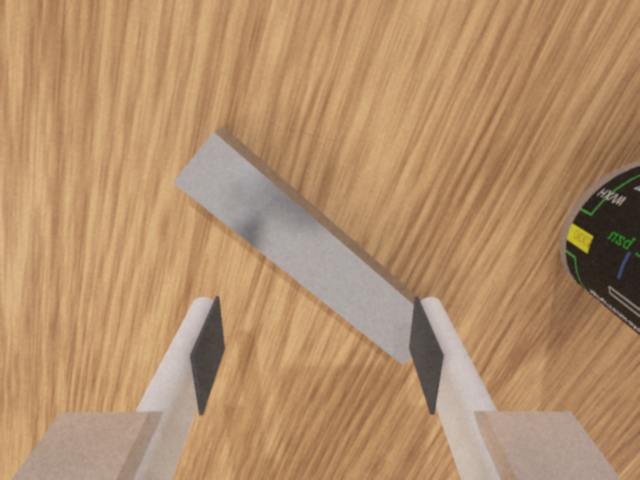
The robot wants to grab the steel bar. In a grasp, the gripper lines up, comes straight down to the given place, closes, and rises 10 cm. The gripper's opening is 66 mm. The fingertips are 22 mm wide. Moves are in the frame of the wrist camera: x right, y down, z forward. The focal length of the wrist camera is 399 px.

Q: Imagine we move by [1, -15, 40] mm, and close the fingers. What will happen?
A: A finger hits the steel bar on the way in.

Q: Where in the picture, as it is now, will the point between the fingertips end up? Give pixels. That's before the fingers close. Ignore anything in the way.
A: [319, 270]

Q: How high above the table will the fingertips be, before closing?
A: 8 mm

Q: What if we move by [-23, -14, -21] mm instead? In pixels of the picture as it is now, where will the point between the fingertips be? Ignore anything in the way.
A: [238, 290]

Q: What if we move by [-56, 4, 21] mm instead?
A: [177, 322]

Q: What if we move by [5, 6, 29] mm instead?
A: [329, 323]

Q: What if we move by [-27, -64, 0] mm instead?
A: [240, 139]

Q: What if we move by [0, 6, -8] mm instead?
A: [317, 347]

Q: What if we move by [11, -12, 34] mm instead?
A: [341, 279]

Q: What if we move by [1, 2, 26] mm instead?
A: [319, 315]
